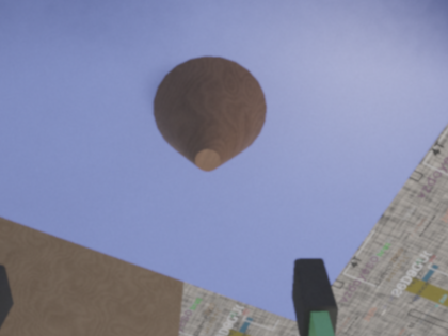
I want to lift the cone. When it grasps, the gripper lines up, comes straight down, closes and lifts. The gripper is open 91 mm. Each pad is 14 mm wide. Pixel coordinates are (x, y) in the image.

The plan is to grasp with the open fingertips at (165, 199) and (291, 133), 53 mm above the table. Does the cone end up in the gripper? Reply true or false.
false
